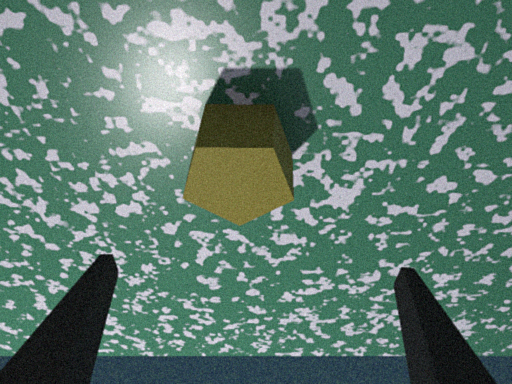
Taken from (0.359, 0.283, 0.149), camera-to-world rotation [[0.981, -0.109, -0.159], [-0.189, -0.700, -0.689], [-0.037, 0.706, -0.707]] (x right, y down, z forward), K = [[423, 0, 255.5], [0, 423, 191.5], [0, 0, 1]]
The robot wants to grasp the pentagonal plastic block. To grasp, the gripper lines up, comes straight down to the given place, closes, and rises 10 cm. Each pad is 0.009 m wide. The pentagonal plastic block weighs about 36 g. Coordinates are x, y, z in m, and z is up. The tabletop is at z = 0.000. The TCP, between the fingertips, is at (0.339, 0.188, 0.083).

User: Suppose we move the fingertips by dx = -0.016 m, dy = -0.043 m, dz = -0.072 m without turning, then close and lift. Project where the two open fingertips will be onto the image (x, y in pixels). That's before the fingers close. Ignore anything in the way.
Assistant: (164, 191) and (328, 198)

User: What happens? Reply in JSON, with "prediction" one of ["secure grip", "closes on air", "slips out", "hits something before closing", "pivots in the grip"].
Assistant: {"prediction": "slips out"}

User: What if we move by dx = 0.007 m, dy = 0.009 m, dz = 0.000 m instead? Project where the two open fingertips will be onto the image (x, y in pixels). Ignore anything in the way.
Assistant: (128, 240) and (428, 253)
